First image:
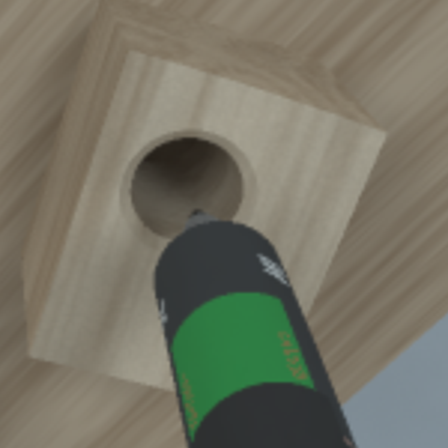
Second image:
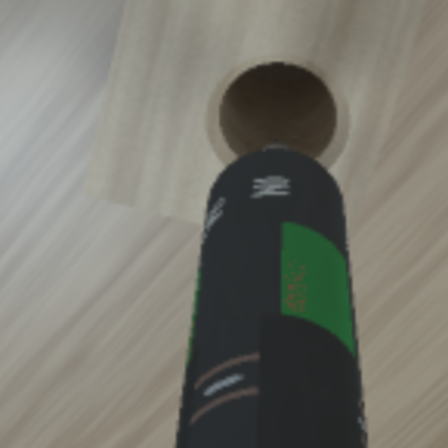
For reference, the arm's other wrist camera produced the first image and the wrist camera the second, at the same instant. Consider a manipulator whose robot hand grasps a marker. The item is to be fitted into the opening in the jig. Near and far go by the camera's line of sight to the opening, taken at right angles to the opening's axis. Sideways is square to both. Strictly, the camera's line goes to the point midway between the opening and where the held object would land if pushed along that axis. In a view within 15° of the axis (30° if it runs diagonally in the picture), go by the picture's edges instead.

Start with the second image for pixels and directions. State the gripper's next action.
It's lined up and straight, so slide it straight in.
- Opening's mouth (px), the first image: [189, 194]
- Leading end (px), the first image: [197, 214]
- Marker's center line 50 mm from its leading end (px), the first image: [249, 379]
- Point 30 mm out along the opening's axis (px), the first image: [220, 271]
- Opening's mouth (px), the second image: [277, 122]
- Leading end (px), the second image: [276, 145]
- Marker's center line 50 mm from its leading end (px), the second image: [273, 315]
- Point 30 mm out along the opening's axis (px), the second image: [271, 209]
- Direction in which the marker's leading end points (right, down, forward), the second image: [0.01, -0.33, 0.94]
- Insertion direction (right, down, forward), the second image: [0.03, -0.35, 0.94]
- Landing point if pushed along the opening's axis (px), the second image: [277, 122]
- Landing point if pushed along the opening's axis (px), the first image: [188, 194]
